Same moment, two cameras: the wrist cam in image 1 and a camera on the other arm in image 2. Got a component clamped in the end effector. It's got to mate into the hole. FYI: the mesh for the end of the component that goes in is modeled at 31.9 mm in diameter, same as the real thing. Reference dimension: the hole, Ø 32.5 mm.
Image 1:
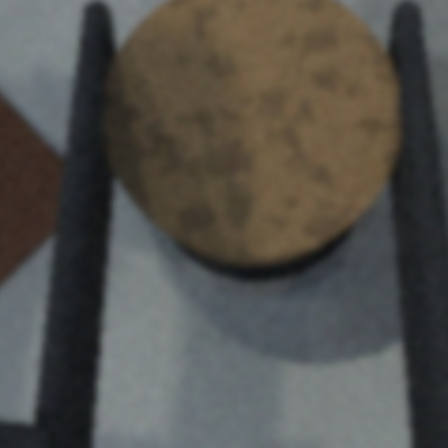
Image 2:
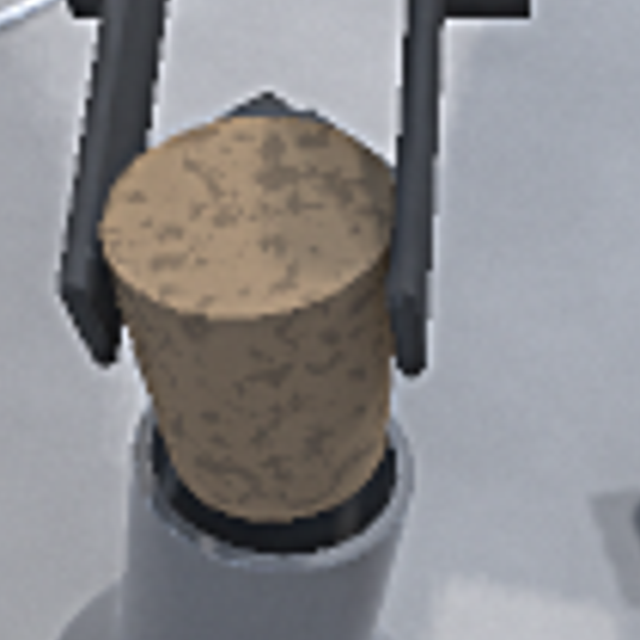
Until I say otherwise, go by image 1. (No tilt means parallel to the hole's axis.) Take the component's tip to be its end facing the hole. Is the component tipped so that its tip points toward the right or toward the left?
Its tip points toward the left.
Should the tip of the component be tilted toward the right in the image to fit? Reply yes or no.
yes
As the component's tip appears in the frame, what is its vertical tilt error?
Tip tilted down
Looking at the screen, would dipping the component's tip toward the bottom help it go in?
No
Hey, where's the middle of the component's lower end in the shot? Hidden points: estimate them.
(252, 170)
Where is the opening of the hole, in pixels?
(258, 176)
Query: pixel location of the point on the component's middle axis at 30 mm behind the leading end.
(252, 127)
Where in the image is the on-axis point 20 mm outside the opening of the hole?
(229, 156)
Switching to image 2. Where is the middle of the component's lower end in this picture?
(278, 433)
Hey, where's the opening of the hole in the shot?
(274, 456)
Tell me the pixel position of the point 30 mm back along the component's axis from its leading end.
(255, 261)
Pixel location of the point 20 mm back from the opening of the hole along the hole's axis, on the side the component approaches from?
(291, 347)
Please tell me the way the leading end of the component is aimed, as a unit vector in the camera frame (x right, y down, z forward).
[0.15, 0.63, 0.76]
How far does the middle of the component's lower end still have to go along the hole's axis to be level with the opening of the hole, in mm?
5 mm
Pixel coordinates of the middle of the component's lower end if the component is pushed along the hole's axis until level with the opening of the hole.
(274, 457)
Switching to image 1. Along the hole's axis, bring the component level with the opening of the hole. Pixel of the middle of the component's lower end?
(258, 174)
